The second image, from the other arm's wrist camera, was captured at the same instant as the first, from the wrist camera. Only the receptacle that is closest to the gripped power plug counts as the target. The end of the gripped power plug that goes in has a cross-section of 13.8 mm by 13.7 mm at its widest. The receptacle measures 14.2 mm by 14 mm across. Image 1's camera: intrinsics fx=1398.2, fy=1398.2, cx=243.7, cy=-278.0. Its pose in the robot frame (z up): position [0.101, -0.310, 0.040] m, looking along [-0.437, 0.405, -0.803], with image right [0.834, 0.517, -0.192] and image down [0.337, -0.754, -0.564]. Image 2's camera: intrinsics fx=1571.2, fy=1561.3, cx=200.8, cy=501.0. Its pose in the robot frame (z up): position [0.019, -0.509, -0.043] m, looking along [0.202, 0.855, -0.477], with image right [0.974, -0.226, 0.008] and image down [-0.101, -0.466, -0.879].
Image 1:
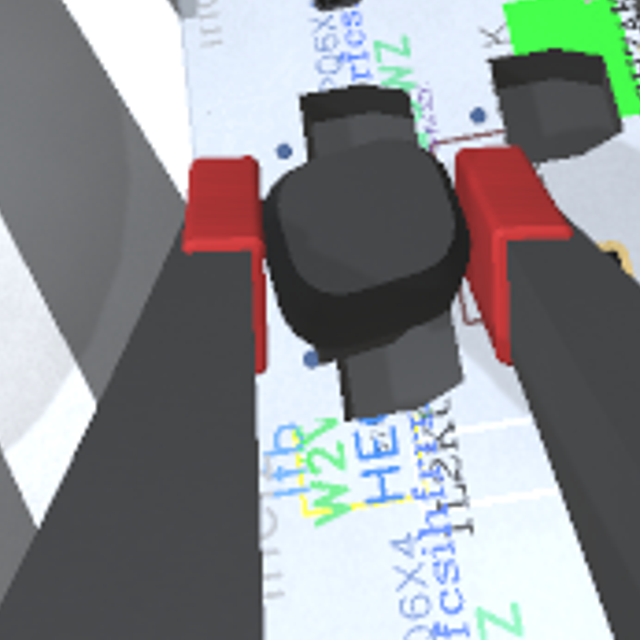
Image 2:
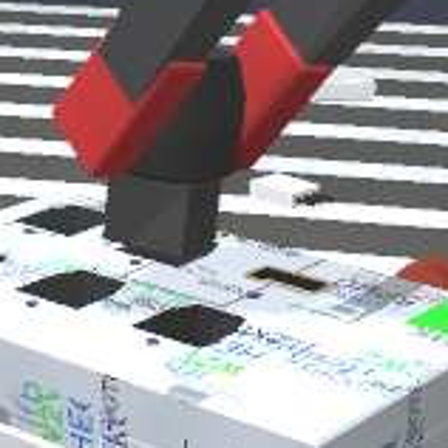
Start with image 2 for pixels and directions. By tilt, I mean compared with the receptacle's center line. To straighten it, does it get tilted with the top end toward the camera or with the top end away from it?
Top toward
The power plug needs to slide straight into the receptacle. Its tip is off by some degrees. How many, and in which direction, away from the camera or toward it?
5 degrees, toward the camera.
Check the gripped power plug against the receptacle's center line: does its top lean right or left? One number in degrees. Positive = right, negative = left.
6
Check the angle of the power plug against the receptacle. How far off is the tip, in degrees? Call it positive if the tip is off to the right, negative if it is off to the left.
-6°
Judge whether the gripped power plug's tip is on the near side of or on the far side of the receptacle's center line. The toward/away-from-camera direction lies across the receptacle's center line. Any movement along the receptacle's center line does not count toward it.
Far side
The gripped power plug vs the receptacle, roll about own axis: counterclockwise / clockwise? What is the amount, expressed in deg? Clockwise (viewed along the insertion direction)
9 degrees counterclockwise
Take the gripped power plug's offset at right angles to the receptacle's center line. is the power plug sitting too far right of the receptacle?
no
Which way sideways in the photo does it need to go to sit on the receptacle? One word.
right
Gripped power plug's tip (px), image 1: (361, 283)
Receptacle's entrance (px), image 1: (395, 345)
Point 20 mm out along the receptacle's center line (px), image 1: (375, 306)
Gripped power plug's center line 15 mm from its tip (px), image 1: (363, 249)
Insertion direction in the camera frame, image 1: [0.19, 0.56, 0.80]
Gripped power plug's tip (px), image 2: (165, 242)
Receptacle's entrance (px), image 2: (194, 323)
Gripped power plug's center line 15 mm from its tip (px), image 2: (175, 143)
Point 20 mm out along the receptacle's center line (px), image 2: (194, 198)
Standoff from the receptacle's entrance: 13 mm
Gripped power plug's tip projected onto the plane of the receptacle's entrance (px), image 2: (165, 320)
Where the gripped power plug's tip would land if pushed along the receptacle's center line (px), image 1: (374, 309)
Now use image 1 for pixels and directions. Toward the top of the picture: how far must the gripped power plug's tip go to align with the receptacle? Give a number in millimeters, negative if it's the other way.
-4
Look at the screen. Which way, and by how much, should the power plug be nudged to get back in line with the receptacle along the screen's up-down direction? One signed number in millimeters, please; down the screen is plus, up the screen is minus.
+4 mm
